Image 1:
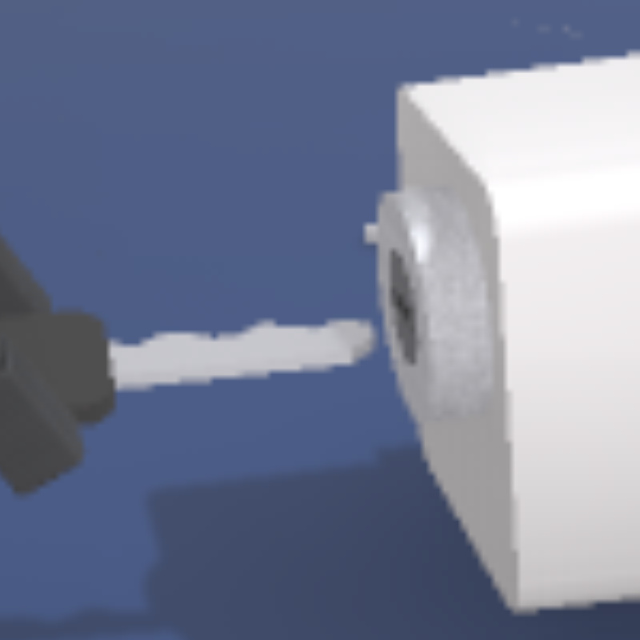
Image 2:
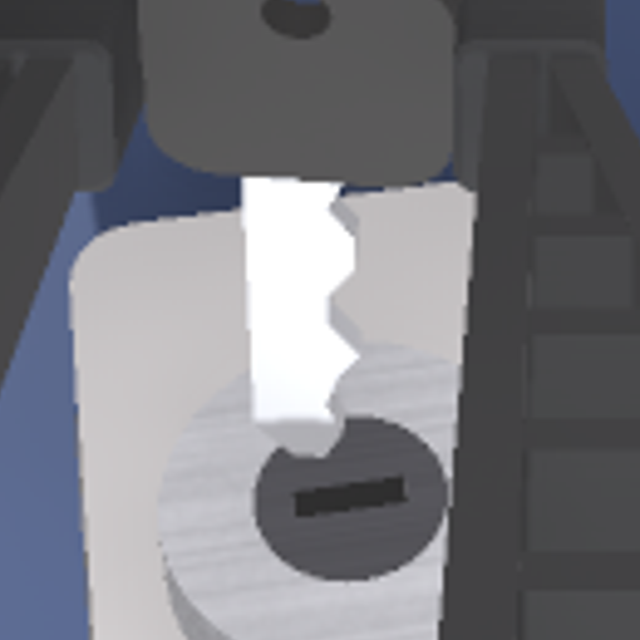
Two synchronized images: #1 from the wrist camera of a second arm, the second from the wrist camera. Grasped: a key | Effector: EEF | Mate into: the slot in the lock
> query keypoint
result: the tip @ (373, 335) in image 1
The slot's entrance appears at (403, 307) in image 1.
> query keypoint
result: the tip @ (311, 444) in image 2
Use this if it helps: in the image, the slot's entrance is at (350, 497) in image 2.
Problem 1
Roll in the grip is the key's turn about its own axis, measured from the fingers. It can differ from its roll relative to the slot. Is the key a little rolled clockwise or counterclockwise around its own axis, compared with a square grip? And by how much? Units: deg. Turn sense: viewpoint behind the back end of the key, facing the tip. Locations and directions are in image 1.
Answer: 4 degrees clockwise
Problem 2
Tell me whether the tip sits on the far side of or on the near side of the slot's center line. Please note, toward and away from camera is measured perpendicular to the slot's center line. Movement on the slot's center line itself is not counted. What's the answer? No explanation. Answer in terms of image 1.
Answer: Near side
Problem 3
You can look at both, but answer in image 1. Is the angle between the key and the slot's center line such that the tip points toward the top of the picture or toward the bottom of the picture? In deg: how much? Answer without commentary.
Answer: 1 degree down
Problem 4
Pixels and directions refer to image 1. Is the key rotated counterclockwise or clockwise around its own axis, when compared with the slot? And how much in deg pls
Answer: 14 degrees clockwise
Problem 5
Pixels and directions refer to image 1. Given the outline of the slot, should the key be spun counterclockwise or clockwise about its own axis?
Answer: Counterclockwise
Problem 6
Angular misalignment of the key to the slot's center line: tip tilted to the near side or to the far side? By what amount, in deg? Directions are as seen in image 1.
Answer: 2 degrees to the near side
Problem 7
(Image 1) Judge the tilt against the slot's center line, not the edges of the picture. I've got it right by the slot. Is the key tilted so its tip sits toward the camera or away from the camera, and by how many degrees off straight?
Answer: Tip toward the camera, 2°
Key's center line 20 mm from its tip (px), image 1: (191, 354)
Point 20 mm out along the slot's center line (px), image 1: (223, 330)
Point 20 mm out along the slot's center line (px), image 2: (337, 316)
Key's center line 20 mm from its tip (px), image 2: (306, 257)
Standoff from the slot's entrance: 4.0 mm
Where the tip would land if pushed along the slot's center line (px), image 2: (314, 478)
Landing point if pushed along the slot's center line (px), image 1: (409, 330)
